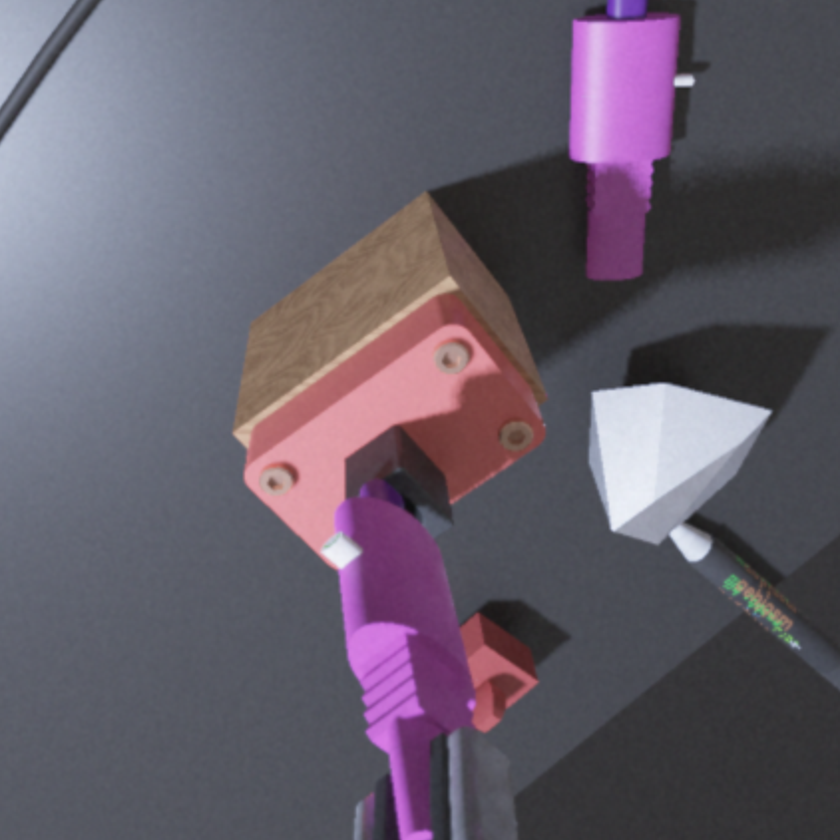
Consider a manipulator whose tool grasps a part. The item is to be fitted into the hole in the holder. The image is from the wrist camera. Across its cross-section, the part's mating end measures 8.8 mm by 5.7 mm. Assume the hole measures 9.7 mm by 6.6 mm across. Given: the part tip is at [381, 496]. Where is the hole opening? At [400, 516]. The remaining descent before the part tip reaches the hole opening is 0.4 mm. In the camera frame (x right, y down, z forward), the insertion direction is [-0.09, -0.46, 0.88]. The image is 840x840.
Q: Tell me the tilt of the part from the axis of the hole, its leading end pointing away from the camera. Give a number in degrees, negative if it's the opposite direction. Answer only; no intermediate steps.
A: -1
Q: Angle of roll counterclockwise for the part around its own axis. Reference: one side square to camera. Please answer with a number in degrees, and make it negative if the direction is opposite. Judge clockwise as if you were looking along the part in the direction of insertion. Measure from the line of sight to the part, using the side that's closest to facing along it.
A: 32
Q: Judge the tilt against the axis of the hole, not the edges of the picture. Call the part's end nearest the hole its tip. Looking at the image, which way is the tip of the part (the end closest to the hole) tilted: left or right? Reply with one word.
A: left
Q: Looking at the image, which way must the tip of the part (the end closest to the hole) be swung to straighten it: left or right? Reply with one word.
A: right
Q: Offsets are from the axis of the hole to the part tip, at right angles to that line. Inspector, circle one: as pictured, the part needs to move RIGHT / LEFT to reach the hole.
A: Right
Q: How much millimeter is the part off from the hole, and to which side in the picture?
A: 3 mm to the left
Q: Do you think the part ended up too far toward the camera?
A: Yes
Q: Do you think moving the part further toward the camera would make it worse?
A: Yes
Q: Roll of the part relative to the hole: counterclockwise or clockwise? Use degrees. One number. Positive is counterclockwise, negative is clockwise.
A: 3
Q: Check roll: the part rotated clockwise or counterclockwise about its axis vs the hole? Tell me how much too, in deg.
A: Counterclockwise, 3°
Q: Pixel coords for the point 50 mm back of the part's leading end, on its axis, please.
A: [418, 700]
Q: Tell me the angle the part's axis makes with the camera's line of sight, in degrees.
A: 35°
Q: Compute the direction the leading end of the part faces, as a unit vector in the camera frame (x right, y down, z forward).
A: [-0.15, -0.46, 0.87]
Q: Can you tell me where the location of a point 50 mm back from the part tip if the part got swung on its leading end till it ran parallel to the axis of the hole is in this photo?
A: [397, 700]
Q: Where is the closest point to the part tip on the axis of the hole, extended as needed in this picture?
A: [400, 517]
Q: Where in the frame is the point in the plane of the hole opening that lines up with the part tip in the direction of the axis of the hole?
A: [381, 495]
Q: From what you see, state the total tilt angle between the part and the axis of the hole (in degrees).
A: 3°
